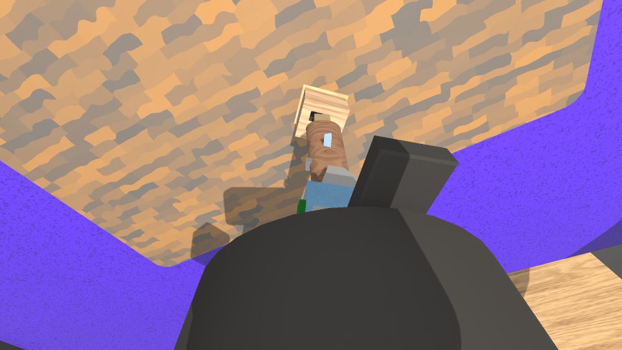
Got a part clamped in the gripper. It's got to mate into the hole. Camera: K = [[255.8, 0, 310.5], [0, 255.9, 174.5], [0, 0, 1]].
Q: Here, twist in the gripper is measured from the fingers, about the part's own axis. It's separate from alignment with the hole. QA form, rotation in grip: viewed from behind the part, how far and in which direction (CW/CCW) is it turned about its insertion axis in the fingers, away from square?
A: 8° CCW
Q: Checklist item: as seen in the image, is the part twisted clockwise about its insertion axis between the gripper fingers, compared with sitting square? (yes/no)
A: No
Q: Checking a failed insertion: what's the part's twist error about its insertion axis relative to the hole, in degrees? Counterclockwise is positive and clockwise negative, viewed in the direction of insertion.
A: 12°
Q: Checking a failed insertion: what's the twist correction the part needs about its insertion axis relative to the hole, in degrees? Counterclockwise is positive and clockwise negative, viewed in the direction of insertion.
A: -12°
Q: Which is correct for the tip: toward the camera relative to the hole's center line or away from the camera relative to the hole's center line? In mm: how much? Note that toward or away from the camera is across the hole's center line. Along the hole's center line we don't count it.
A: away, 1 mm
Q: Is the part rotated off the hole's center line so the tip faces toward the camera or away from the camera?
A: away
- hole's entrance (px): [317, 117]
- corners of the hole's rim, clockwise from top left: [311, 110], [327, 114], [324, 124], [308, 120]
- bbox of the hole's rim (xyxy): [308, 110, 327, 124]
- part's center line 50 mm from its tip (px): [326, 149]
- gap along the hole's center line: 0 mm
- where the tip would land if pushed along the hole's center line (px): [321, 118]
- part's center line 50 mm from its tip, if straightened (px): [324, 151]
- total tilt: 2°
